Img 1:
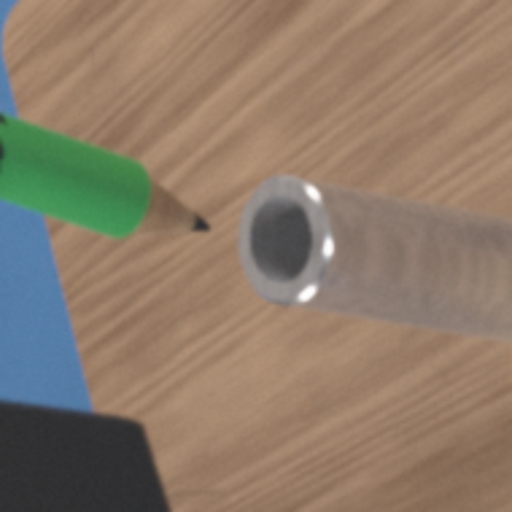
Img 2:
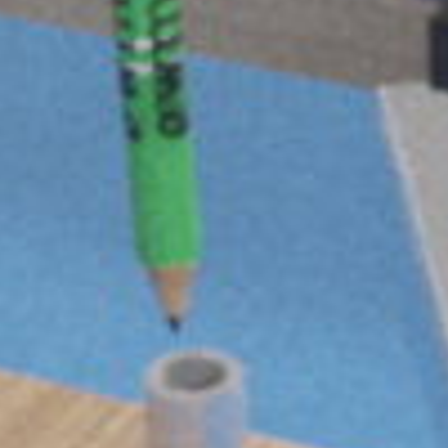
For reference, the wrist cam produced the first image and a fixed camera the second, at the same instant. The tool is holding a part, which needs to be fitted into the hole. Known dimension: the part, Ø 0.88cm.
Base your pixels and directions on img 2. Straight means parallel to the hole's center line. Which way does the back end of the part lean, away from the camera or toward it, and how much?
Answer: Away from the camera, 7 degrees.
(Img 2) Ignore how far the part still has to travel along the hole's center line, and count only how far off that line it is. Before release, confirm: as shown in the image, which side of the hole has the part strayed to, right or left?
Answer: Left
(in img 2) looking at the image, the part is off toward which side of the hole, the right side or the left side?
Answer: the left side
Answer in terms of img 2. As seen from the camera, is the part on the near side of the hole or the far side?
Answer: near
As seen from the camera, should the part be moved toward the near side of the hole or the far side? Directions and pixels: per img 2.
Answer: far
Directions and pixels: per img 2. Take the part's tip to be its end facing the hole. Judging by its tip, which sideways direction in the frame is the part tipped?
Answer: Right
